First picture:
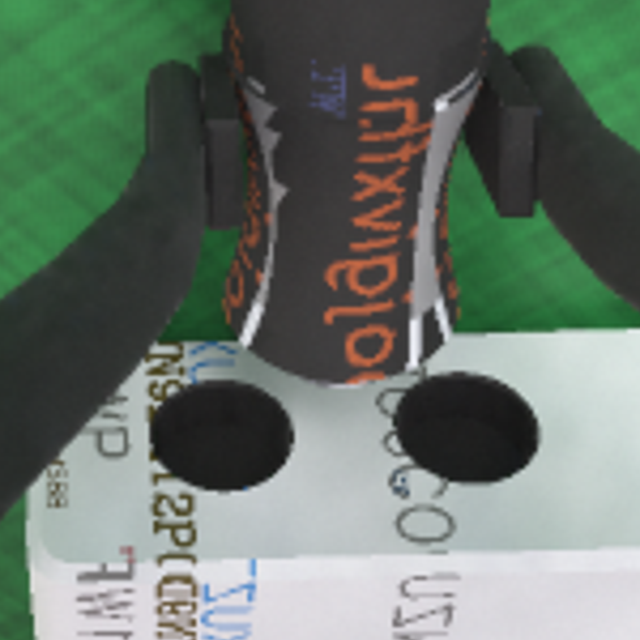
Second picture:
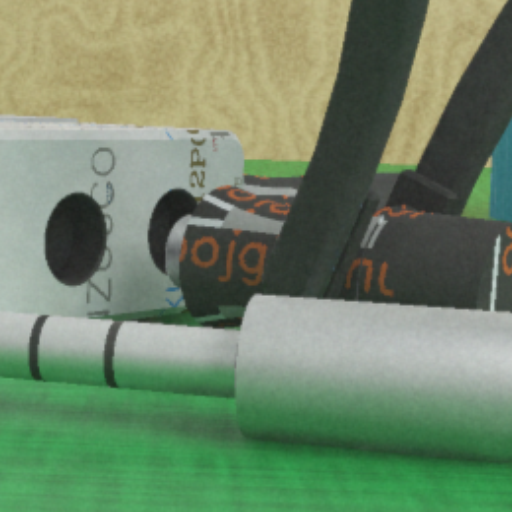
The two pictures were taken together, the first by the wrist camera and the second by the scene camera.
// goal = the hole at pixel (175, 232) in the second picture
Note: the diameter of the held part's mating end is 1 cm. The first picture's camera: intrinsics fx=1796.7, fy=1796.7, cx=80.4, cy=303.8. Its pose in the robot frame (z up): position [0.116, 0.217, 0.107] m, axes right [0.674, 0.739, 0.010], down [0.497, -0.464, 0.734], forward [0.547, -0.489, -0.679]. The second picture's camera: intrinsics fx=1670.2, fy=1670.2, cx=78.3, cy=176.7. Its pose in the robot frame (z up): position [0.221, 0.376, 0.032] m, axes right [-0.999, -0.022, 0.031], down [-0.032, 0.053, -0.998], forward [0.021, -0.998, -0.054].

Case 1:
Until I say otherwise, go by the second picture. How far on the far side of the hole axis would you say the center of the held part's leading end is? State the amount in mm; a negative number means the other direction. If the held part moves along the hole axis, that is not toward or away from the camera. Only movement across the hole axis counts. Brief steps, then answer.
The second picture: tip at (187, 252), hole at (175, 232)
The first picture: tip at (337, 345), hole at (221, 433)
Let g be the gap along the axis, d the offset away from the second picture's camera, and s the offset downward in the second picture
s ≈ 2.5 mm
In the second picture it looks 1.7 mm out along the axis: 0.79 g + 0.62 d = 1.7
In the first picture it looks 9.1 mm across the axis (right is positive): -1.0 d + 0.02 s = 9.1
Solving: g = 9.3 mm, d = -9.0 mm
=> -9.0
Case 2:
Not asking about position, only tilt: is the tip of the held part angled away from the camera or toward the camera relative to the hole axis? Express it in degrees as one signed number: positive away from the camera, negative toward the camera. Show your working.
If it were straight, the held part would be seen about 52° from end-on
It's seen about 54° from end-on
Its rear end leans 54 - 52 = 2° away from the camera, so its tip points toward the camera
=> -2
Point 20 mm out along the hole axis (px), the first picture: (227, 269)
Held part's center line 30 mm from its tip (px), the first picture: (355, 48)
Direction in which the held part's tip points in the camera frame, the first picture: [0.06, 0.70, 0.71]
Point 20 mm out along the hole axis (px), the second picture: (297, 244)
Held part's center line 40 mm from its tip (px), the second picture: (468, 293)
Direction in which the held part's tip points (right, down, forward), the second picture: [-0.76, -0.09, 0.64]
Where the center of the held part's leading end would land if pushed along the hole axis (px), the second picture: (132, 245)
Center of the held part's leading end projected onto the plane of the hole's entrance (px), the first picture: (329, 417)
